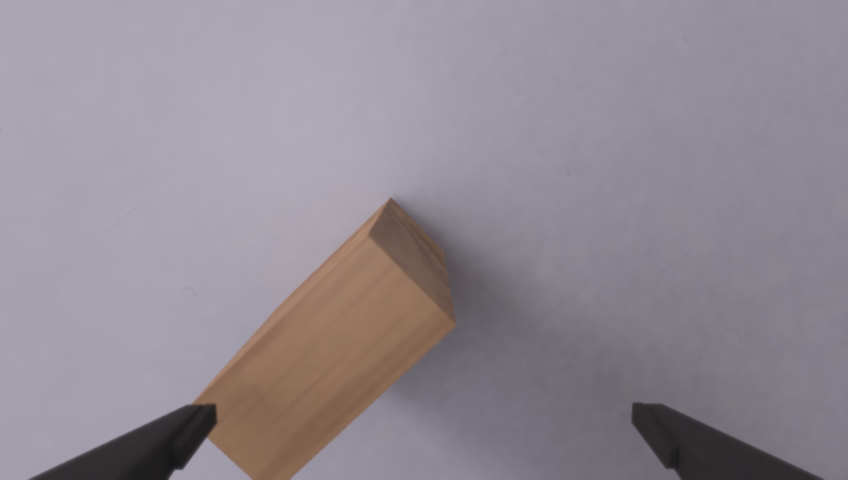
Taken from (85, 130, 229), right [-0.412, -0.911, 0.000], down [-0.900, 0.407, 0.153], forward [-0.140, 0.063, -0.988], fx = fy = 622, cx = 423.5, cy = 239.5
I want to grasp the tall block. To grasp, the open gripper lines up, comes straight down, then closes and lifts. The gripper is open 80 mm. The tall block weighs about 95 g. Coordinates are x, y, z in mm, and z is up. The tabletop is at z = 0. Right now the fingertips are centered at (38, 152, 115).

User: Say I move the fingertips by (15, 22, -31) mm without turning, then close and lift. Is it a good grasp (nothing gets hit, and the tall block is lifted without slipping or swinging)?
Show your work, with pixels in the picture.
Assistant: Open fingertips: (149, 342) and (480, 341)
Their height above the table: 85 mm
Way in: clear.
The fingers overlap it by 12 mm from their tips.
Width at the pads: 43 mm
Once gripped, the pads press on it about 20° from head-on.
Weight: about 95 g
Center of mass: (344, 312), 5 mm horizontally from the middle of where it's gripped
The pads can hold that.
Answer: Yes.
